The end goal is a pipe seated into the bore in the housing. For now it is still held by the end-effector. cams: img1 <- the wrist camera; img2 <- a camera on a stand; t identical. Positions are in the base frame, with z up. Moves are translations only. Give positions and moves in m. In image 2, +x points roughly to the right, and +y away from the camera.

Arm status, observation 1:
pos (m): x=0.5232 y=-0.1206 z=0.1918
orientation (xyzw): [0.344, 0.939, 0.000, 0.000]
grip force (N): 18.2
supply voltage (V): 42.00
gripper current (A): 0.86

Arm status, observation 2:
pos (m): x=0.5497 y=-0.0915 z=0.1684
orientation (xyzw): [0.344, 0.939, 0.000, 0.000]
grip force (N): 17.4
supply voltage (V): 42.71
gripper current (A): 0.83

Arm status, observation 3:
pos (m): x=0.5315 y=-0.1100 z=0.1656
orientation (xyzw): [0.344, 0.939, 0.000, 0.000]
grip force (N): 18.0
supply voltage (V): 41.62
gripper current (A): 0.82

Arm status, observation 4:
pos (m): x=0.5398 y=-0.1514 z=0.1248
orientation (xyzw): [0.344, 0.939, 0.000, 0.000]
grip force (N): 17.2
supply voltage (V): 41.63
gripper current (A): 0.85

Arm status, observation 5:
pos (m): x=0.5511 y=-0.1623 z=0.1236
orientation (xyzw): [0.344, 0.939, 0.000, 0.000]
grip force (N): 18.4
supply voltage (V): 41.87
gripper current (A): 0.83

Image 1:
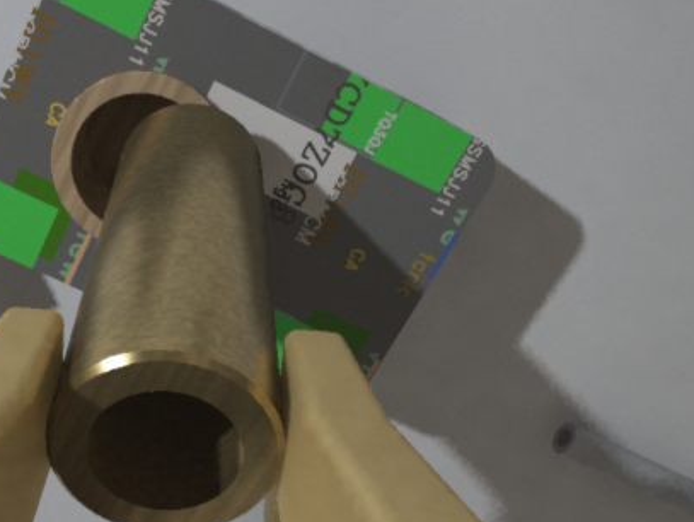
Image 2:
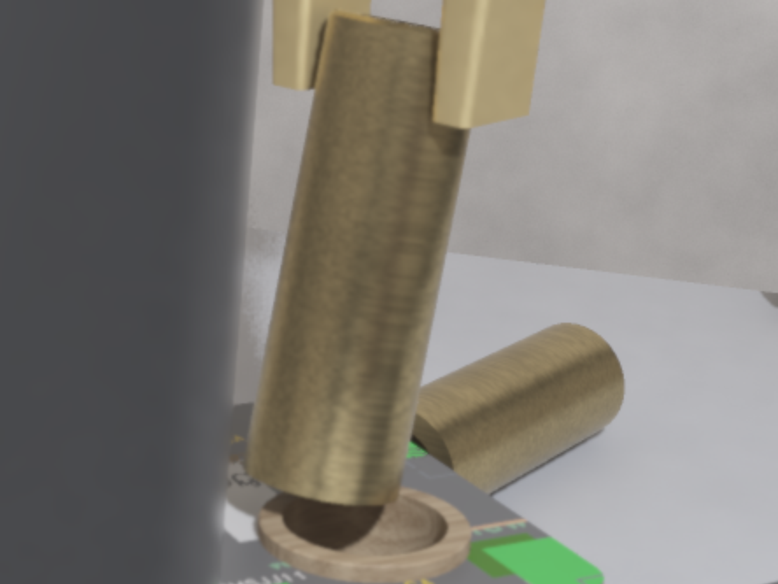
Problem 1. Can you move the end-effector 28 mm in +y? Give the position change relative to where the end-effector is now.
x=0.0000 y=0.0280 z=0.0000

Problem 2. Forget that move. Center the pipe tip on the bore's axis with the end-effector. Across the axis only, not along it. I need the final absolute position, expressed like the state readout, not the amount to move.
x=0.5599 y=-0.1691 z=0.1236
